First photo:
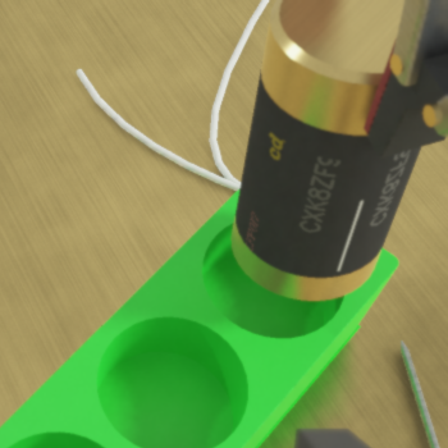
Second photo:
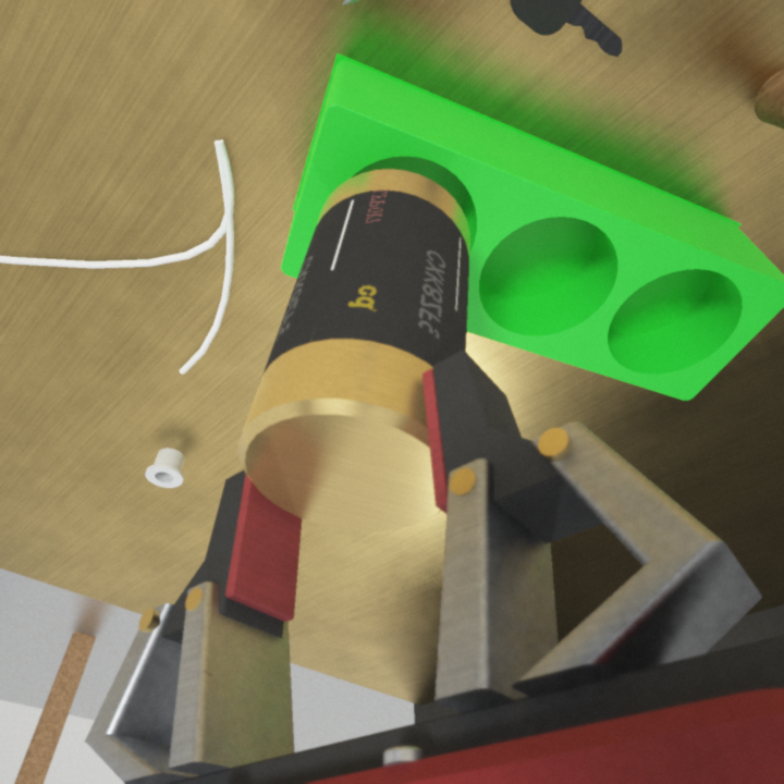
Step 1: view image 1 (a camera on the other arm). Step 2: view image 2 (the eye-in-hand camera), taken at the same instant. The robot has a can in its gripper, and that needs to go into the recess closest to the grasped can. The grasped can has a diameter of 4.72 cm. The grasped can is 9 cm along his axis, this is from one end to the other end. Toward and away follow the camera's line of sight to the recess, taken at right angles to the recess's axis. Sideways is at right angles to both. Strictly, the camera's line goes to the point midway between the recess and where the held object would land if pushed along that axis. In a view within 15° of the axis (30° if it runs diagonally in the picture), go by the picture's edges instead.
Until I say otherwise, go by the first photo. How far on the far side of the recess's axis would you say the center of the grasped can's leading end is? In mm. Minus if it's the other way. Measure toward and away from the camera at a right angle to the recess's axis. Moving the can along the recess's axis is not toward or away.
+4.0
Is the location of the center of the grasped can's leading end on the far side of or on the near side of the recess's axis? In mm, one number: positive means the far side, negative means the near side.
+4.0
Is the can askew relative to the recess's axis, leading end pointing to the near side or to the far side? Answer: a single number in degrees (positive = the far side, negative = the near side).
-6
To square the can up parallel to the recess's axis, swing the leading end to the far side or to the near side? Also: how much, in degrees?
Far side, 6°
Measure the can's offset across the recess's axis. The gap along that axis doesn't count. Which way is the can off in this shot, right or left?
It's off to the right.
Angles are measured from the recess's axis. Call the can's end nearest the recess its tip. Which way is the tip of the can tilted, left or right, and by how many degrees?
Right, 6 degrees
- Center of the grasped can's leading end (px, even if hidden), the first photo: (302, 248)
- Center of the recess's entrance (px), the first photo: (273, 274)
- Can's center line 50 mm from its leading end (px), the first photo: (333, 135)
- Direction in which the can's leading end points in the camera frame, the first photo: [0.06, 0.60, 0.80]
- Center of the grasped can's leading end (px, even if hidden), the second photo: (393, 238)
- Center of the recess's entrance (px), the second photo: (403, 230)
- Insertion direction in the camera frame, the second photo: [-0.01, -0.68, 0.74]
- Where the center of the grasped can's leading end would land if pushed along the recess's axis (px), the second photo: (393, 215)
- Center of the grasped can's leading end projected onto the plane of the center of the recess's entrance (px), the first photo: (290, 271)
